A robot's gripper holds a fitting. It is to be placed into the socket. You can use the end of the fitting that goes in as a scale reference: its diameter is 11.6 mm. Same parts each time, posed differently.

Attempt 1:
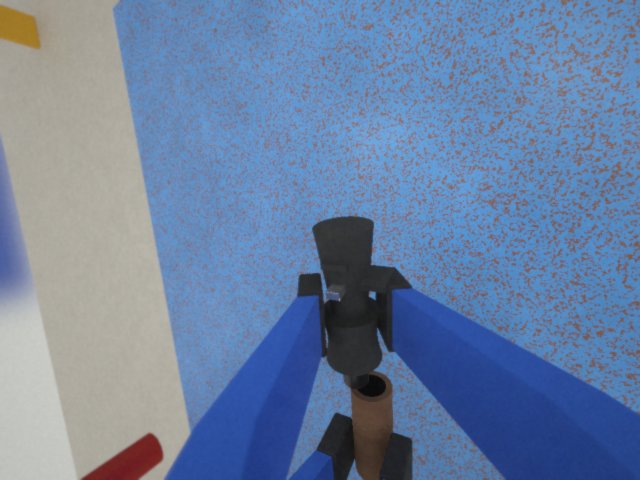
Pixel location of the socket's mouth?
[370, 385]
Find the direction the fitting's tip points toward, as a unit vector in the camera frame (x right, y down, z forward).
[0.11, 0.93, 0.35]

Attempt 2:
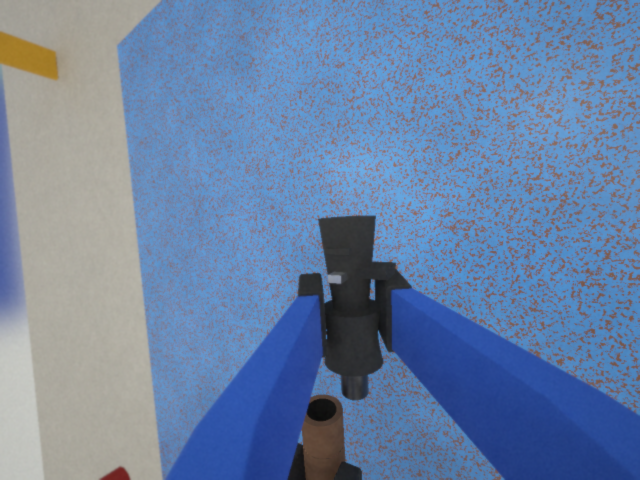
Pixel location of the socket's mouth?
[321, 409]
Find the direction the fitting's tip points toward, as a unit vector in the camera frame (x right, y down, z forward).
[0.06, 0.99, 0.11]
